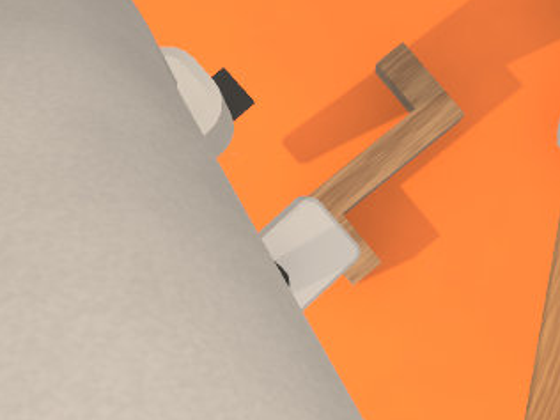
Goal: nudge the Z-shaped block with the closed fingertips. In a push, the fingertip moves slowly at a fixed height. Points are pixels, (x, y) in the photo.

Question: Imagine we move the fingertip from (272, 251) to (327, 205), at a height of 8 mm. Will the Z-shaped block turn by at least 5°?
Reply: No.
